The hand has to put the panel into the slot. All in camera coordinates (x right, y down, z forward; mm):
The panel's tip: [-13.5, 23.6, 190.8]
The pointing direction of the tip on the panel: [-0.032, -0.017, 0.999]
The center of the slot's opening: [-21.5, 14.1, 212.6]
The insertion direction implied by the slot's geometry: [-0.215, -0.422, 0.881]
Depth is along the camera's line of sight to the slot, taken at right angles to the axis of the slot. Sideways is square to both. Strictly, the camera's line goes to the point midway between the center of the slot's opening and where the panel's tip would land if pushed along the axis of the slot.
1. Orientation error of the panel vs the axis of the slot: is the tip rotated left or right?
Right
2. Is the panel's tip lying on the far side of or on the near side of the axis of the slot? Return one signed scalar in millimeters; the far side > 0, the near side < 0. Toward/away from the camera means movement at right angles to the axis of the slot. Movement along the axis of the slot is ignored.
0
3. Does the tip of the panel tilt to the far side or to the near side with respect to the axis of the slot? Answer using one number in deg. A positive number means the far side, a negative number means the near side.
26
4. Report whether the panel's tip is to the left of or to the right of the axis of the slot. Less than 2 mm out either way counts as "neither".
Right
